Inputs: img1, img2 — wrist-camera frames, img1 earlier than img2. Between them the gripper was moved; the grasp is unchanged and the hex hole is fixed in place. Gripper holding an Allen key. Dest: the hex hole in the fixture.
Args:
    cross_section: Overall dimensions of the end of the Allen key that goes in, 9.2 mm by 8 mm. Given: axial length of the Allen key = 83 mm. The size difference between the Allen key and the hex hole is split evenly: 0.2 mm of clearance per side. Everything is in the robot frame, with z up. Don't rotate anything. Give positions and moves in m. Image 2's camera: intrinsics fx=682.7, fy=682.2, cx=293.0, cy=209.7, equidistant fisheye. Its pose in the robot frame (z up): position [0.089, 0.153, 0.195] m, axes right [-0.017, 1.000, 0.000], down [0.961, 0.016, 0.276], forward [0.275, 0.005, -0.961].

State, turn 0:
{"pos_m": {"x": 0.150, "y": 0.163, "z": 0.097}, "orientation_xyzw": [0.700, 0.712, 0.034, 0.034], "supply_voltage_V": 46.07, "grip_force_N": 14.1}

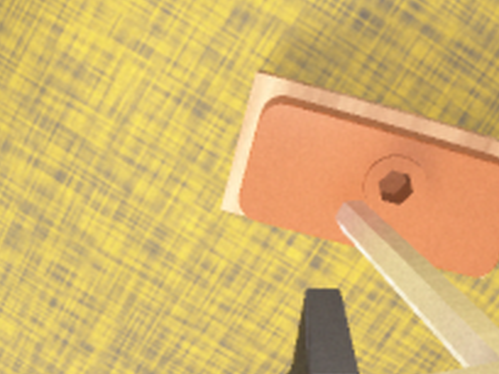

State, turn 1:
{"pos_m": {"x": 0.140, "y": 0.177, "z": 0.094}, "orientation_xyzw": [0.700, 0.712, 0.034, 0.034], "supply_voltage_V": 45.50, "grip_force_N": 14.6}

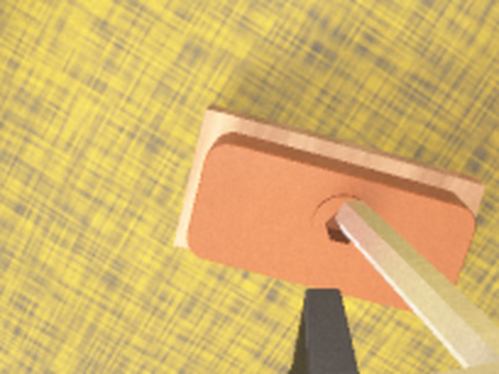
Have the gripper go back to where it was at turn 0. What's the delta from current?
{"x": 0.010, "y": -0.014, "z": 0.003}

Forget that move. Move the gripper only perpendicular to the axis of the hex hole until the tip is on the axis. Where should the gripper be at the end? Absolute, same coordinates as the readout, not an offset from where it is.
{"x": 0.145, "y": 0.175, "z": 0.094}
